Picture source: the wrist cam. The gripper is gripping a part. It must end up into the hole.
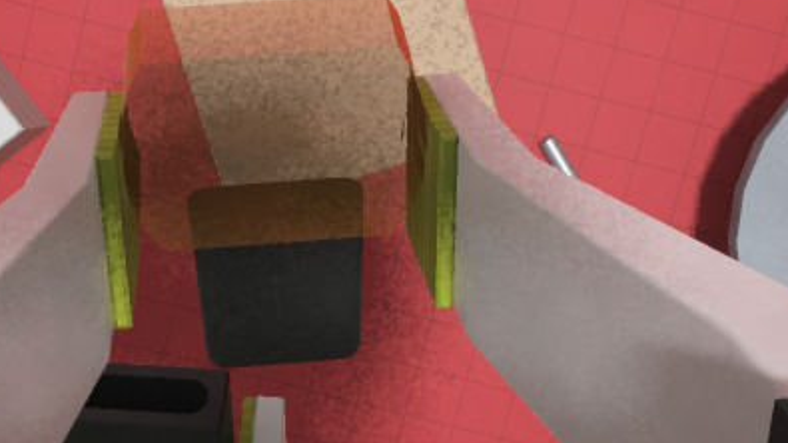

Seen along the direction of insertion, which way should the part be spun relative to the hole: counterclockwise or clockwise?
It should be spun clockwise.
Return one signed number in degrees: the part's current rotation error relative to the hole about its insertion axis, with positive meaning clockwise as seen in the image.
-9
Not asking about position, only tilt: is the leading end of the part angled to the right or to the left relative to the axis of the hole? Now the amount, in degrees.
Right, 1°
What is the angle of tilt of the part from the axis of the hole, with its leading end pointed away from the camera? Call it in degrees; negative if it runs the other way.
-2
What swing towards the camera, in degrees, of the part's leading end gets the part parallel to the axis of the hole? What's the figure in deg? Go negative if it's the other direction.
-2
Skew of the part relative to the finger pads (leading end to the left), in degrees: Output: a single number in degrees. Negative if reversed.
-1
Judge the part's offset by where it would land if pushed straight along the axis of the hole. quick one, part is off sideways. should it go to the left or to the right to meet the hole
to the left
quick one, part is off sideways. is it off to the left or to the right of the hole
to the right
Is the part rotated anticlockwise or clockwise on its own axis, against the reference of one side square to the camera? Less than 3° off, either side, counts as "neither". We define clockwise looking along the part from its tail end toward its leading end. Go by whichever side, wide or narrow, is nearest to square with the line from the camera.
neither
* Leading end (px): x=284, y=350
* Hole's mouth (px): x=130, y=392
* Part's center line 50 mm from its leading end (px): x=267, y=39
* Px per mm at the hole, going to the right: 7.3
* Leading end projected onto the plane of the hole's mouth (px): x=284, y=388
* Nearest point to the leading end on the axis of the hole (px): x=124, y=355
